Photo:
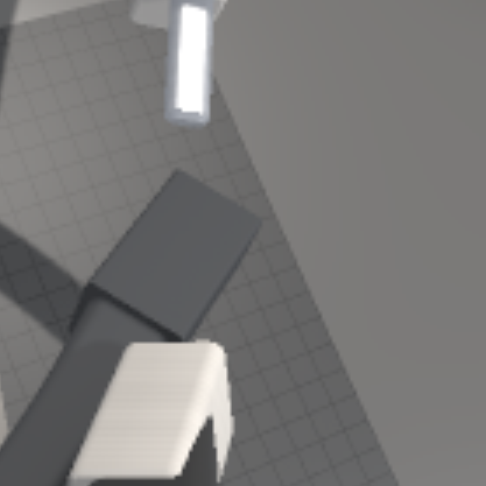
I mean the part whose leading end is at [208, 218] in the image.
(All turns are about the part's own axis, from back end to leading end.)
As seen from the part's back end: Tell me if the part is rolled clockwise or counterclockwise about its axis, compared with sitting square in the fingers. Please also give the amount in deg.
clockwise, 29°
